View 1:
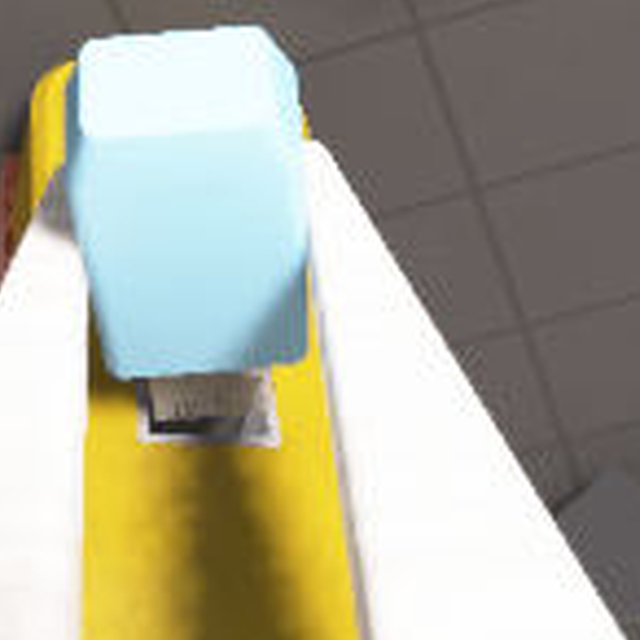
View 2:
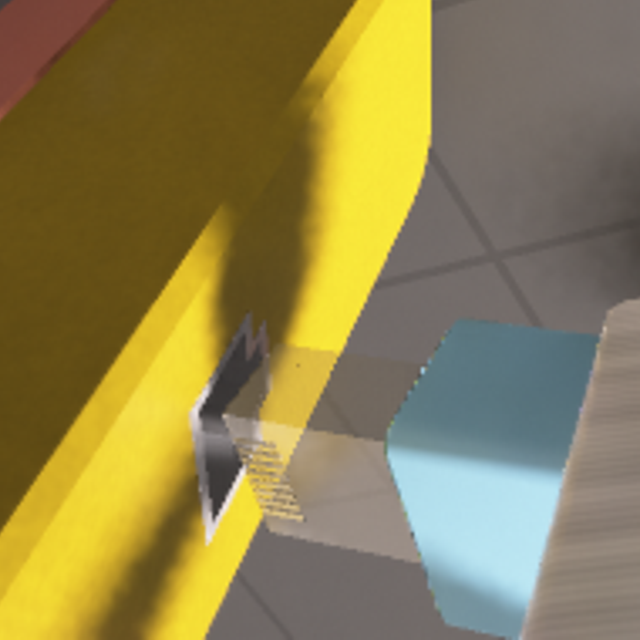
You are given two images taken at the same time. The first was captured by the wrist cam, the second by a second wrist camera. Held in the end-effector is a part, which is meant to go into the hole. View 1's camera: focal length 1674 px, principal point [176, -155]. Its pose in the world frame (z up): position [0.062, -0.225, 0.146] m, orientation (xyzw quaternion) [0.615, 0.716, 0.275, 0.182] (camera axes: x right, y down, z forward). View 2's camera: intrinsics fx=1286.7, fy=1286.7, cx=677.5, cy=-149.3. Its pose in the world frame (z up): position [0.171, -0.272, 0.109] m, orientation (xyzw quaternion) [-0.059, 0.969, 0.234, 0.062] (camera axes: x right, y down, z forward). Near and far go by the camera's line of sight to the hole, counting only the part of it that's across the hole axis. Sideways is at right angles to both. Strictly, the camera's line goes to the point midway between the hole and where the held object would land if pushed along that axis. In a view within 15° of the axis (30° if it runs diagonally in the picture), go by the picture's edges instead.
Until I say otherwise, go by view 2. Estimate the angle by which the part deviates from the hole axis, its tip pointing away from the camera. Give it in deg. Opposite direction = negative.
18
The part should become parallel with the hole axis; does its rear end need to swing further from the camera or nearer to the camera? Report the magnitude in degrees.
18° further
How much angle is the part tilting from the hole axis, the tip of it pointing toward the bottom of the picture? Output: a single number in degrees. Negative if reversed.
1
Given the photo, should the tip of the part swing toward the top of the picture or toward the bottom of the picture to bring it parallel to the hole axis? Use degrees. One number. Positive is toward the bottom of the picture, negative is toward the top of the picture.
-1
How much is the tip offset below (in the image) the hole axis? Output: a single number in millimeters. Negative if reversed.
0.1
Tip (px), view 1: [213, 384]
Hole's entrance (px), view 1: [206, 403]
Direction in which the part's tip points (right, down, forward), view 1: [0.07, 0.66, 0.74]
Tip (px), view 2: [270, 436]
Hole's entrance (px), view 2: [228, 427]
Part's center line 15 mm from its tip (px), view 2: [449, 468]
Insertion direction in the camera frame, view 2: [-0.99, -0.14, 0.09]
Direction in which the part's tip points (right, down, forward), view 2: [-0.94, 0.01, 0.35]
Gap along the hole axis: 3.3 mm
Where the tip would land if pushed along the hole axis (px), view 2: [227, 428]
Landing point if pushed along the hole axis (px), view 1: [206, 403]
